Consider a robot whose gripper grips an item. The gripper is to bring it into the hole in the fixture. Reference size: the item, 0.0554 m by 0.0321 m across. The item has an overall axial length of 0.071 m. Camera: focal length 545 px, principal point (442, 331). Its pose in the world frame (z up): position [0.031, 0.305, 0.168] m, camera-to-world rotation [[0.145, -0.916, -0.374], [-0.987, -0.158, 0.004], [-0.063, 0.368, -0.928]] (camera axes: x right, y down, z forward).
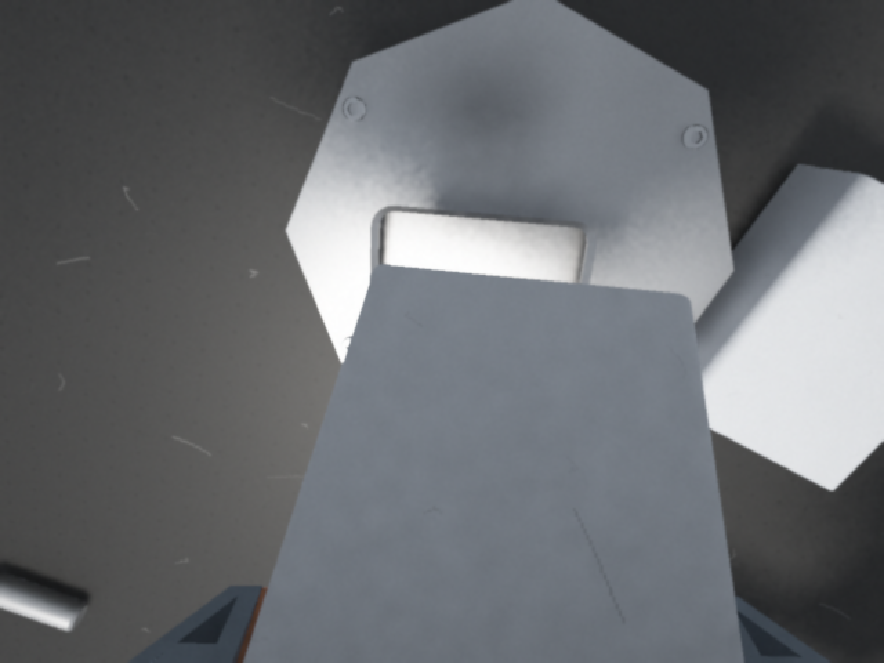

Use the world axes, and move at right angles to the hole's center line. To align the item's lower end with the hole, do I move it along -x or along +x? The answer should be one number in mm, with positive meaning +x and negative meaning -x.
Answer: -5.5

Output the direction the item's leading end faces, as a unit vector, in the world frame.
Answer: [0.52, -0.03, -0.85]

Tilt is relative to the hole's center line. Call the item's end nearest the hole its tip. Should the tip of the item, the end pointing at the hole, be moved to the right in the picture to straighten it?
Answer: No

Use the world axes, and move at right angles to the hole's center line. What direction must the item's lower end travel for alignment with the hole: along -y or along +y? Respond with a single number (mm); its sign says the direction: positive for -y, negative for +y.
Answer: -7.3

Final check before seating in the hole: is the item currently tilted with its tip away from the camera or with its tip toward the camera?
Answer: It is tilted with its tip 30.1° toward the camera.

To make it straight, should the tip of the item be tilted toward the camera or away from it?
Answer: The tip should be tilted 30.1° away from the camera.

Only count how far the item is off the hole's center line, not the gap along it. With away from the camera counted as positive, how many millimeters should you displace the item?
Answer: 3.4 mm

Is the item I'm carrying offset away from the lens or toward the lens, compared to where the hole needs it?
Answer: It's offset toward the lens.

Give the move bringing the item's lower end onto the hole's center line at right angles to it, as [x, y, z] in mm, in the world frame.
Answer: [-5.5, 7.3, 0.0]

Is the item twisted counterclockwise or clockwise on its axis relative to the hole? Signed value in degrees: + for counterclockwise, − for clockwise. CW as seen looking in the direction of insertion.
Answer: 2.2

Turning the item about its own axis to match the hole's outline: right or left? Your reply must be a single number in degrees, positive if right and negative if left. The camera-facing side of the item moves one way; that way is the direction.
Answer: 2.2

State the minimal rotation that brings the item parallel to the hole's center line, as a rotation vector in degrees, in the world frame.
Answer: [2, 31, 0]

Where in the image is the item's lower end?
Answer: (519, 333)

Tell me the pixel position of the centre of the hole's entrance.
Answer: (478, 282)

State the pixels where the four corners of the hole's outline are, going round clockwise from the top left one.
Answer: (378, 211), (592, 230), (570, 348), (374, 329)

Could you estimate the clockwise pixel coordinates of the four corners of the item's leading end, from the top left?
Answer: (370, 261), (696, 294), (644, 394), (388, 363)

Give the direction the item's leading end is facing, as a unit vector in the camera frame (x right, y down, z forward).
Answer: [0.16, -0.79, 0.60]

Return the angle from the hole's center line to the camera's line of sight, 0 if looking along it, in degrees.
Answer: 16.5

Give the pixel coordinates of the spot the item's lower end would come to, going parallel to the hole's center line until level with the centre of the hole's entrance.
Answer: (507, 267)
